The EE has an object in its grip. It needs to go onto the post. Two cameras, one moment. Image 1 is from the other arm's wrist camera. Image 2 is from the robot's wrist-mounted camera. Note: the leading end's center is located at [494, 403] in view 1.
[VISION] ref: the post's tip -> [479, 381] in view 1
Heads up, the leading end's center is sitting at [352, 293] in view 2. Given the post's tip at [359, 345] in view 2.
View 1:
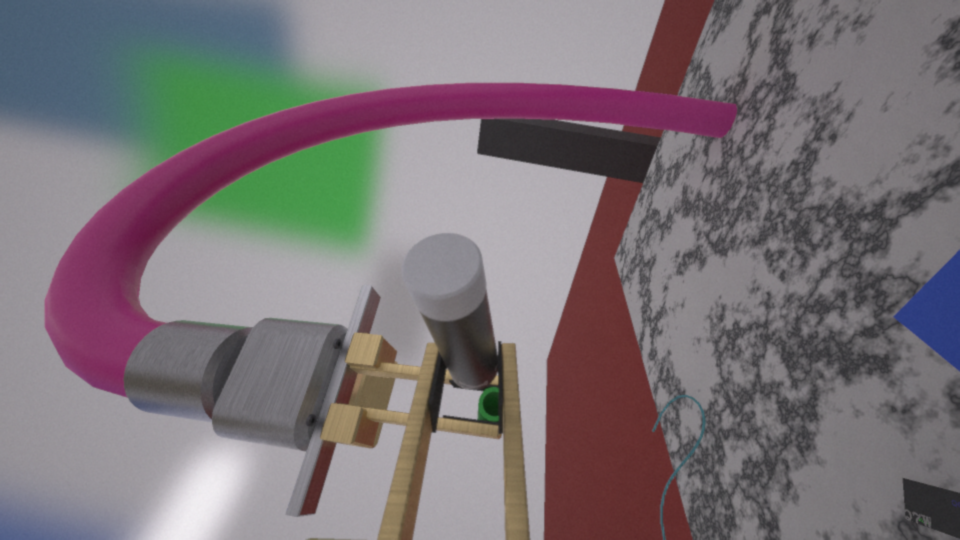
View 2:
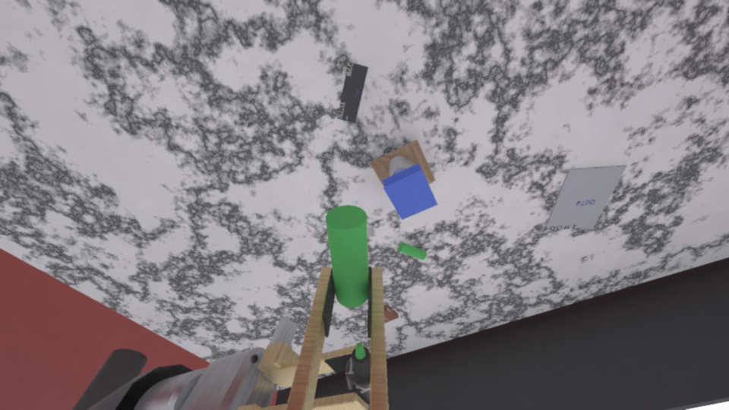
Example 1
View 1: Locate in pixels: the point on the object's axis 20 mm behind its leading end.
[492, 411]

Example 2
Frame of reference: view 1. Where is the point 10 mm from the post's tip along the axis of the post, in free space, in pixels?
[482, 389]

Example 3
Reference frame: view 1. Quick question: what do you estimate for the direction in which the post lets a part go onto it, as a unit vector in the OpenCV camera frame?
[-0.11, -0.58, -0.81]

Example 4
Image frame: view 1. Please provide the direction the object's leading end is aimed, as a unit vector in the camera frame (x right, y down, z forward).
[0.01, -0.51, -0.86]

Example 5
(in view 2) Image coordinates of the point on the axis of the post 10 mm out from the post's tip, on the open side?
[356, 329]

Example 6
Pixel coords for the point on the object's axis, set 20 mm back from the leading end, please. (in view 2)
[349, 259]

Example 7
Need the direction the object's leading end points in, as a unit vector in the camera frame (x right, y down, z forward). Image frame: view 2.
[0.03, 0.83, 0.56]

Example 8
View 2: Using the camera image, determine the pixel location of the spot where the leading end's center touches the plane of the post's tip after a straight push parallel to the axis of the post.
[359, 338]

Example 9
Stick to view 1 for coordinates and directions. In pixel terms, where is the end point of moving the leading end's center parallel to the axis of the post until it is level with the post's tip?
[489, 382]

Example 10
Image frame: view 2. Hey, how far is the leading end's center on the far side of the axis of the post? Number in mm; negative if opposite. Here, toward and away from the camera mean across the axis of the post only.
+4

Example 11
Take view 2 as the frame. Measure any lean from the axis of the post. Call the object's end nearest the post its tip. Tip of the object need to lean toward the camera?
Yes

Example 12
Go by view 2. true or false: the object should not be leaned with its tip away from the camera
true
